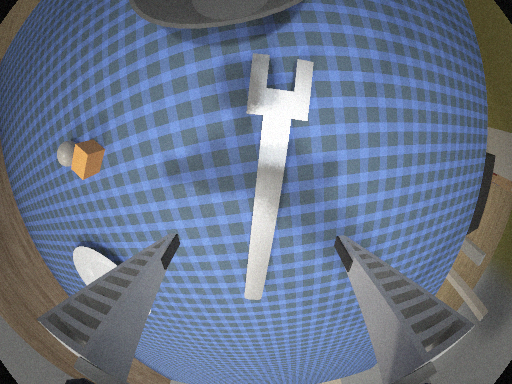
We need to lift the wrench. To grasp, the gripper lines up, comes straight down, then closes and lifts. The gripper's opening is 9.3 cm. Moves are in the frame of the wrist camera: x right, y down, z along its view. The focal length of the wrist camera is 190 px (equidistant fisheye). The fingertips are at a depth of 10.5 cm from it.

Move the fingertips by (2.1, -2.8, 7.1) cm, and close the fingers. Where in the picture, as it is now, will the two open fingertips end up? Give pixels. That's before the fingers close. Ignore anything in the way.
(228, 192) and (326, 193)

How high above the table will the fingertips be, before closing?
0.6 cm

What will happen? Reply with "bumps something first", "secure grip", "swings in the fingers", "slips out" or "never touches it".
secure grip

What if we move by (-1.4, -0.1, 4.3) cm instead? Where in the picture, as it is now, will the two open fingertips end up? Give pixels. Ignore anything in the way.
(183, 224) and (296, 227)

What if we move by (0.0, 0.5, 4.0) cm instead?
(198, 234) and (315, 235)

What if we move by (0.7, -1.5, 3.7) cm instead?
(205, 209) and (325, 210)

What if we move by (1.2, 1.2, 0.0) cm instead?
(199, 259) and (350, 257)
